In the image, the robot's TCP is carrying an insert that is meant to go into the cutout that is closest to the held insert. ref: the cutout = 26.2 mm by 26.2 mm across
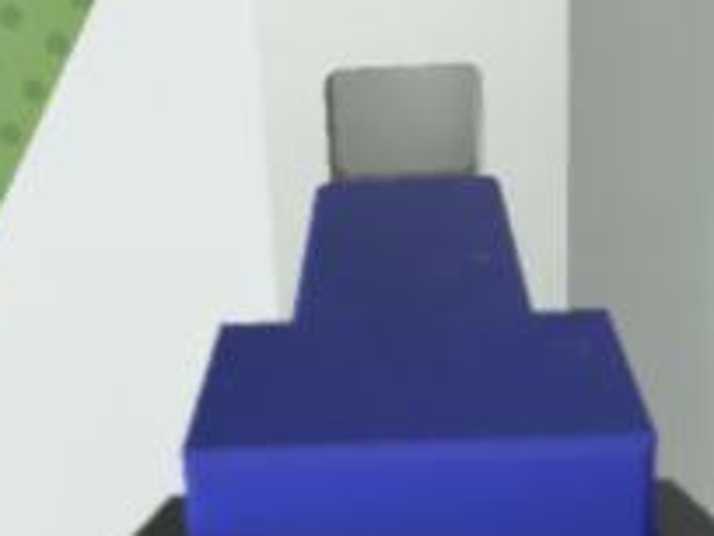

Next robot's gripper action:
It's lined up and straight, so slide it straight in.
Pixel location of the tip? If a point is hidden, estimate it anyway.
[410, 268]
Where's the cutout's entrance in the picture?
[405, 144]
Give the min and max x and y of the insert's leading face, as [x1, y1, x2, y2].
[313, 174, 503, 357]
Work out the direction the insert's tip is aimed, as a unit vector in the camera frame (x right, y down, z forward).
[0.05, -0.37, 0.93]
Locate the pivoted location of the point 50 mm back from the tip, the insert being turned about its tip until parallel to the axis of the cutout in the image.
[415, 425]
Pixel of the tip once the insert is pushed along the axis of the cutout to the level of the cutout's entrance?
[405, 144]
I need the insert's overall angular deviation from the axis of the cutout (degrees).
0 deg
